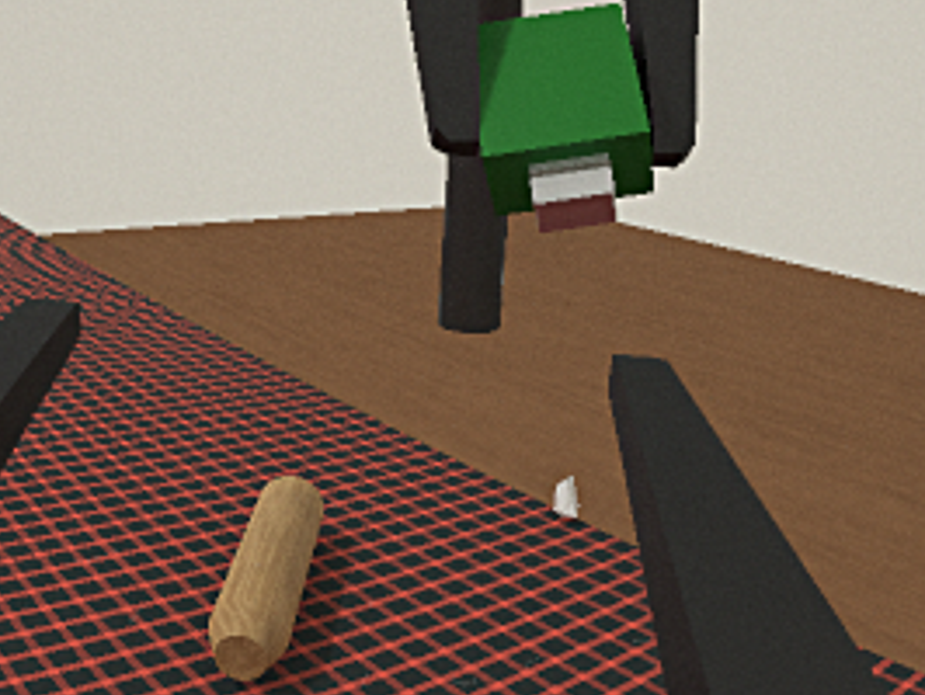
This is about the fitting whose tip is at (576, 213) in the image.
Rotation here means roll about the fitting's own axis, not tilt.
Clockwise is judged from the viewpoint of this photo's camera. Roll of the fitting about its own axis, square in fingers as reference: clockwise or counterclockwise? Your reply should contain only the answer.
Counterclockwise
